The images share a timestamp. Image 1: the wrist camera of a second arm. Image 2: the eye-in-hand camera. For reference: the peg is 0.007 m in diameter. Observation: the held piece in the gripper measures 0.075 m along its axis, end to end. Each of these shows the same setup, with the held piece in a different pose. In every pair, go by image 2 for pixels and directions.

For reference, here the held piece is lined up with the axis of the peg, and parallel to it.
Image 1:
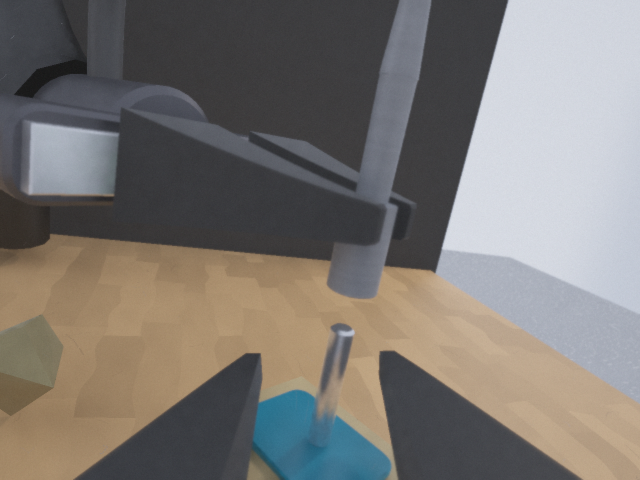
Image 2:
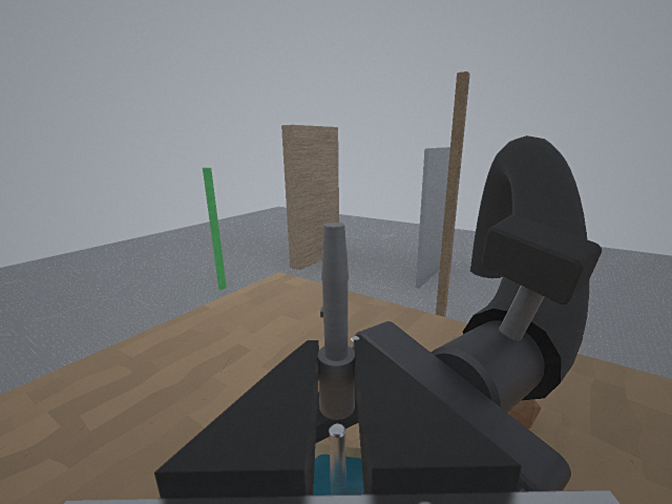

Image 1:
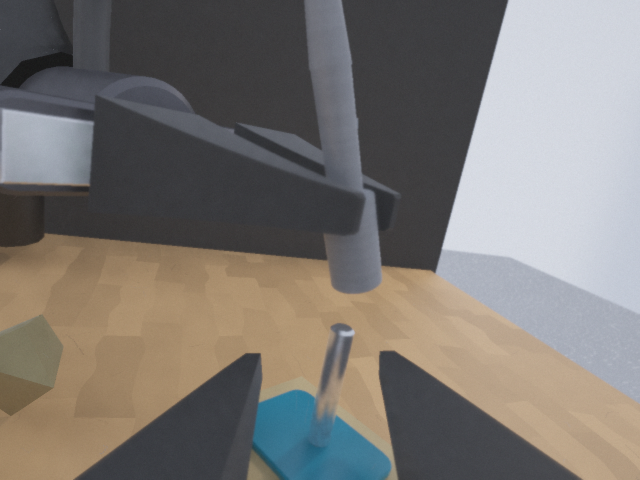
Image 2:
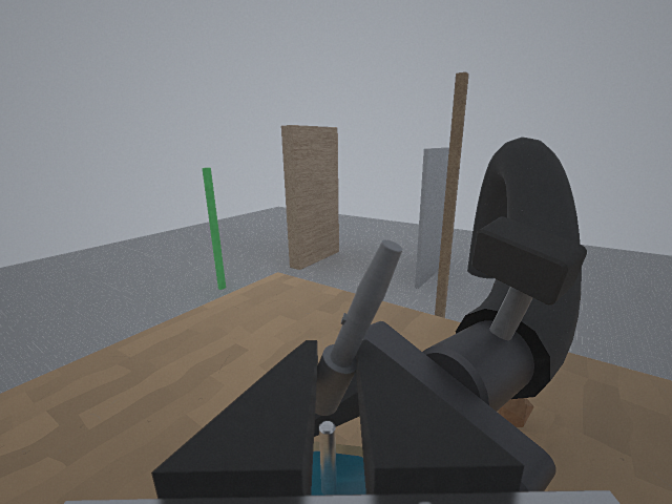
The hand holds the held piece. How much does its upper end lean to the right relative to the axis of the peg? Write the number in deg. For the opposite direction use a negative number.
19

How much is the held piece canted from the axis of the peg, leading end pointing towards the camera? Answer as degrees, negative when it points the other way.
-10
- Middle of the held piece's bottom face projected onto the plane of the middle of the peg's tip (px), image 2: (322, 426)
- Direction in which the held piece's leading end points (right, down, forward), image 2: [-0.31, 0.84, 0.44]
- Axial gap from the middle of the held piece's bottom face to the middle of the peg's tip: 13.4 mm

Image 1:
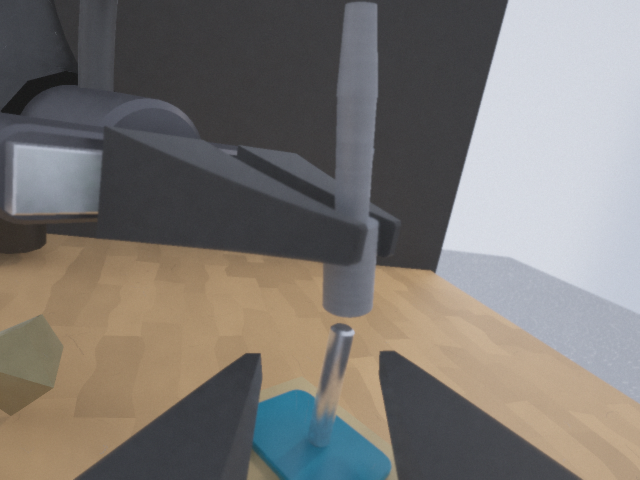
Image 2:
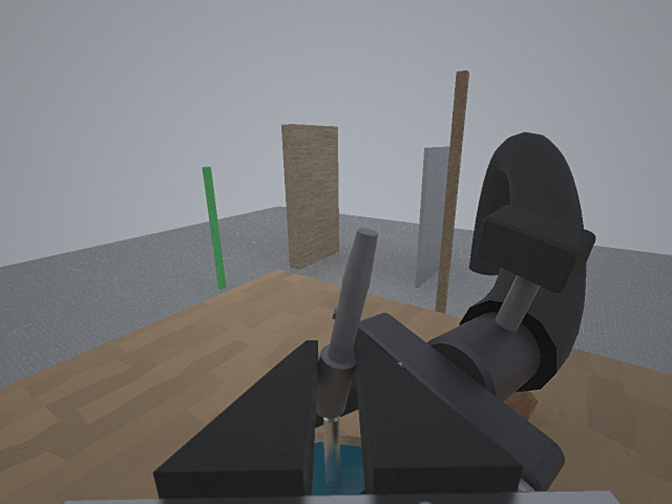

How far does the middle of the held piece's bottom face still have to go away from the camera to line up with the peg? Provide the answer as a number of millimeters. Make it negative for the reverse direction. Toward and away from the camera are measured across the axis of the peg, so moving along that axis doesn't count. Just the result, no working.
0.9

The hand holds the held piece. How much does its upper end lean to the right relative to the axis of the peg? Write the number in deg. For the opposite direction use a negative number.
11

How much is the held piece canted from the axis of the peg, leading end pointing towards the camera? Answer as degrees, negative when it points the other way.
-4
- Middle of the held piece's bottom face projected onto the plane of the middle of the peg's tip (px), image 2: (328, 416)
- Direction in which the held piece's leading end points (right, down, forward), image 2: [-0.18, 0.91, 0.37]
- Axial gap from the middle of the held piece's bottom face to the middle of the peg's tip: 6.0 mm

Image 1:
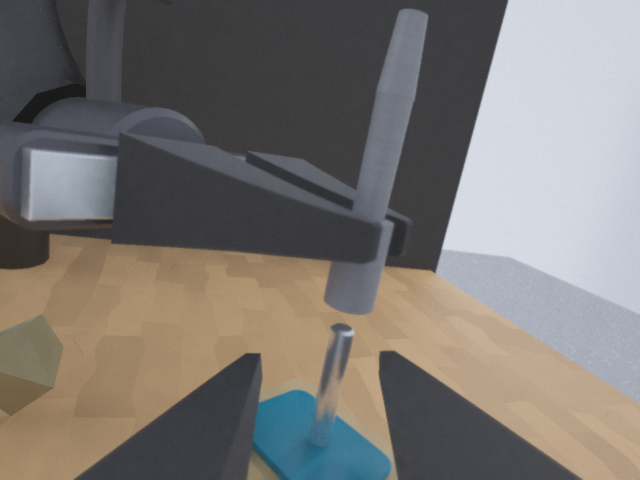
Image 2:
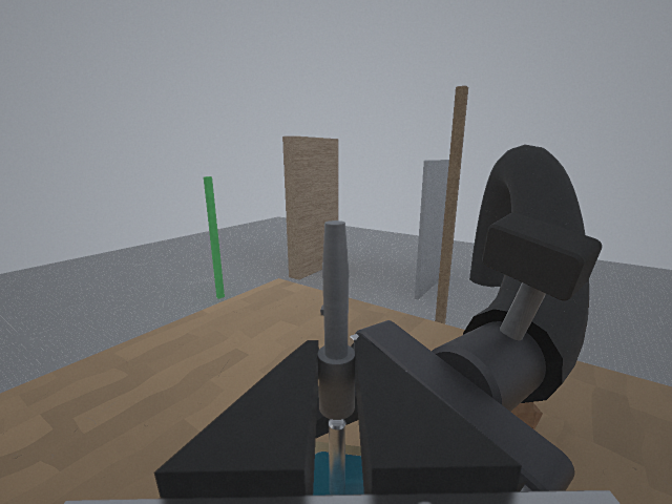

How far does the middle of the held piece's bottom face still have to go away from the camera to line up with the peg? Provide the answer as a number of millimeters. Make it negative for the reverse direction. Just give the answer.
0.0

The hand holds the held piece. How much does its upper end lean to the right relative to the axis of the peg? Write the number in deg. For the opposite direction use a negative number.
0

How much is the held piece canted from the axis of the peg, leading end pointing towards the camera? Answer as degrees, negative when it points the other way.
0
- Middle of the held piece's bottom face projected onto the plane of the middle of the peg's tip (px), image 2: (337, 421)
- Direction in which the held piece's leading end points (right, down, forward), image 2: [0.01, 0.96, 0.28]
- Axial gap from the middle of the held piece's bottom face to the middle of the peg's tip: 7.0 mm
